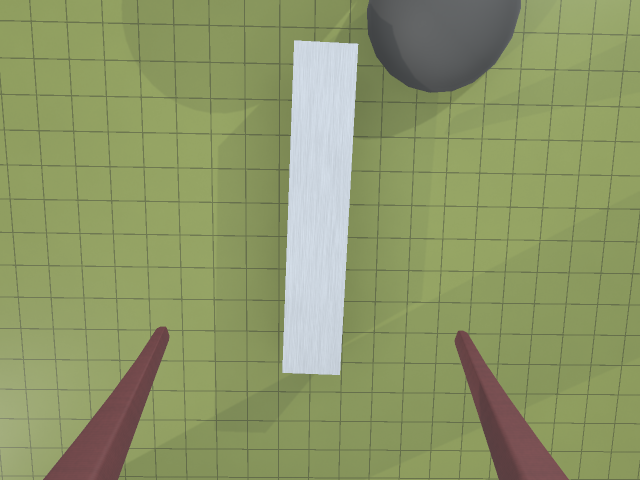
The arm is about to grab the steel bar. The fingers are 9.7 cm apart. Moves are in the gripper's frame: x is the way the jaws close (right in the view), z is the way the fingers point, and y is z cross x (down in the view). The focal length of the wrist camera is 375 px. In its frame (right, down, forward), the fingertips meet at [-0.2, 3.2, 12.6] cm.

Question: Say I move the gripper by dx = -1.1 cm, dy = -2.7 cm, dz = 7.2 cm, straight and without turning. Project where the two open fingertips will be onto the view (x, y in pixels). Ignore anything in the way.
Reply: [181, 162] and [399, 166]

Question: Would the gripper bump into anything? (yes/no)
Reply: no

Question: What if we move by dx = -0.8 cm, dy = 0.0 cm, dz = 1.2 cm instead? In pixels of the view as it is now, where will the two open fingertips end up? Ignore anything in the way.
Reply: [157, 304] and [425, 307]

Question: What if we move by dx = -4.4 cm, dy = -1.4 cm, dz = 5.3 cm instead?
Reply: [96, 209] and [326, 213]

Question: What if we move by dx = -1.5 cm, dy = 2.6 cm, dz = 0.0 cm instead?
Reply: [143, 376] and [400, 379]

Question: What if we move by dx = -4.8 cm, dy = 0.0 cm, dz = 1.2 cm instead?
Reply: [45, 302] and [314, 306]
